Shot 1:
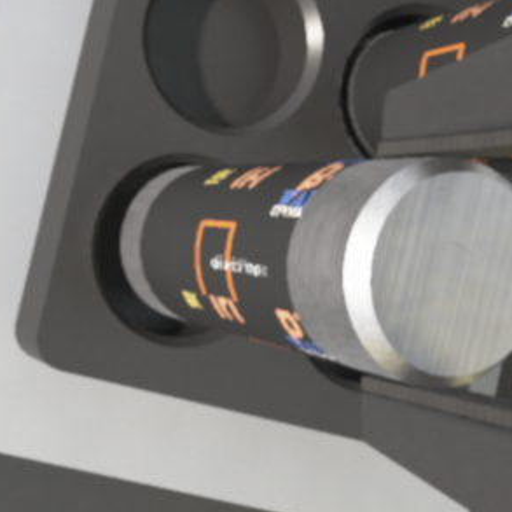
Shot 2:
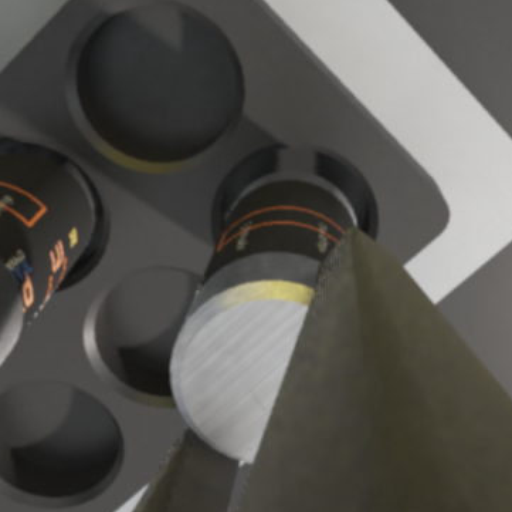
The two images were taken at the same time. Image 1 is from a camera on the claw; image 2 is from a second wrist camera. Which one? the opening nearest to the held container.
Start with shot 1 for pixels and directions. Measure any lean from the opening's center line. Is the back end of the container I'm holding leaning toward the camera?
No.

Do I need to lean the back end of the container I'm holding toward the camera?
Yes.

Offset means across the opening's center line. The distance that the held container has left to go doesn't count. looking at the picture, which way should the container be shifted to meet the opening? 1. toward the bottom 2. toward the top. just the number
1

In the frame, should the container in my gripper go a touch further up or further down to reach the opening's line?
down

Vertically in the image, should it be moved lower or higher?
Lower

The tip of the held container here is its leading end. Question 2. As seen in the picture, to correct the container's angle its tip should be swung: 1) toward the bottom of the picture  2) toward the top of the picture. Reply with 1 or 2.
1
